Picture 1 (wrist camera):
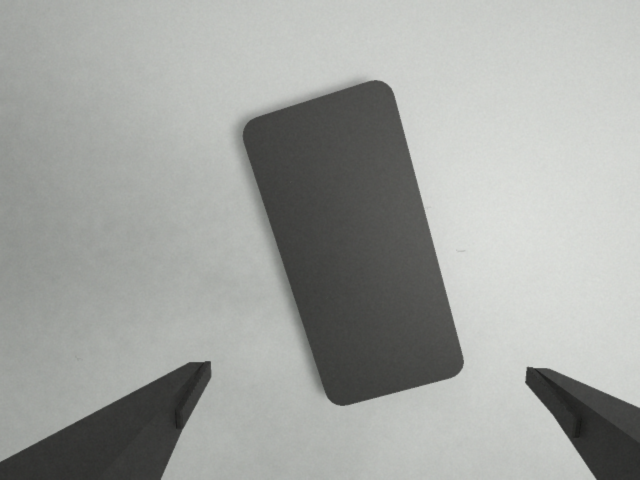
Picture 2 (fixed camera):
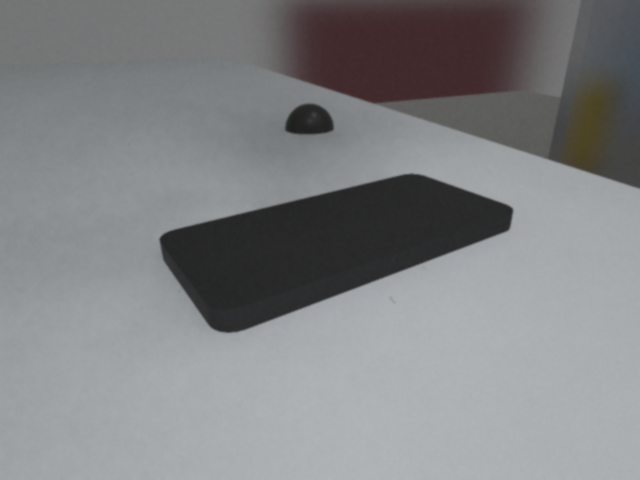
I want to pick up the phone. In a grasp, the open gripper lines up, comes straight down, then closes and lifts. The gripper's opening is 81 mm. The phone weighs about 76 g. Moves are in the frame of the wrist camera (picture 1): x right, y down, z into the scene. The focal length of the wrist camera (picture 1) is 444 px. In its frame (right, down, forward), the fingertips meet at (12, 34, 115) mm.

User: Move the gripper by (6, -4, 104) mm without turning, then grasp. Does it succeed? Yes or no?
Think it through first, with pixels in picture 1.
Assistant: Open fingertips: (274, 299) and (439, 301)
Their height above the table: 7 mm
Way in: a finger hits the phone at (441, 299).
Answer: No
